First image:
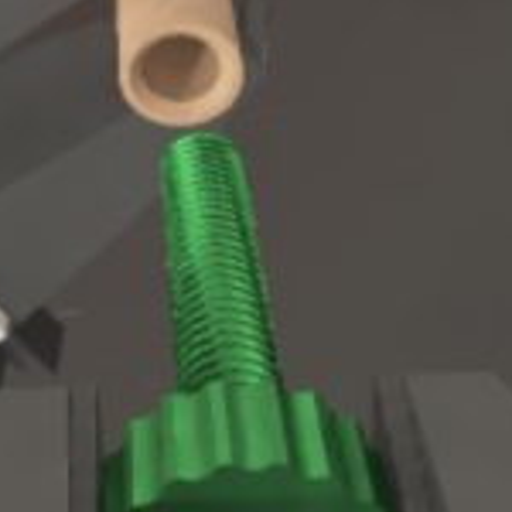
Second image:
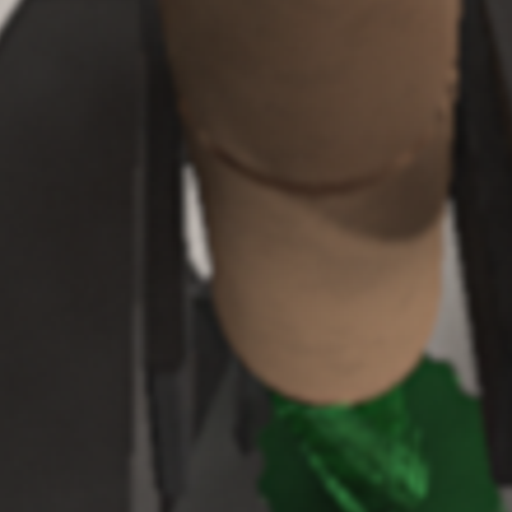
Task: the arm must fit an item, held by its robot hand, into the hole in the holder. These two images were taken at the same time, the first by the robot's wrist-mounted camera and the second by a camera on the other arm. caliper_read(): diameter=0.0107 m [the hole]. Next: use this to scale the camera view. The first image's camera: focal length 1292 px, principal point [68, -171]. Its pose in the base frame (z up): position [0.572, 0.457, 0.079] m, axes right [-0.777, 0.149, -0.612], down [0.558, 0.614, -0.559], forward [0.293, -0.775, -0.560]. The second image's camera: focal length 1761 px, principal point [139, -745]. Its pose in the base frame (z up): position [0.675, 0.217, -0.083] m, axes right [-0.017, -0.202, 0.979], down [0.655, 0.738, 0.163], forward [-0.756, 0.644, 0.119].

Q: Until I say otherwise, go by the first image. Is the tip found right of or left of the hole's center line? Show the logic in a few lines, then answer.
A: Tip at [202, 165], hole at [181, 75]
Gap along the axis ≈ 17.8 mm
Pushed straight in, it lands at [192, 77]
Its miss has a component of 11.5 px right
Scale that way ≈ 7.64 px/mm
Offset = 11.5 / 7.64 = 1.5 mm
So: right
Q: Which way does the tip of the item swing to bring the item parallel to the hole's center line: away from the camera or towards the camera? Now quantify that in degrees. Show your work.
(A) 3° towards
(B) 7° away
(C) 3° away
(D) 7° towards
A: If it were straight, the item would be seen about 39° from end-on
It's seen about 32° from end-on
Its tail end leans 39 - 32 = 7° towards the camera, so its tip points away from the camera
So: D
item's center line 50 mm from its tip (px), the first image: [243, 501]
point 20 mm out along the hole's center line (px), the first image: [190, 175]
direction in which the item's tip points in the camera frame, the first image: [0.03, -0.30, 0.95]
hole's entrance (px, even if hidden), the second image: [325, 271]
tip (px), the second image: [314, 339]
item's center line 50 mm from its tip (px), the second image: [377, 469]
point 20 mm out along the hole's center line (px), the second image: [331, 363]
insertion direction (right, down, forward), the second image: [-0.09, -0.74, -0.66]
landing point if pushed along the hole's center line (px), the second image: [307, 256]
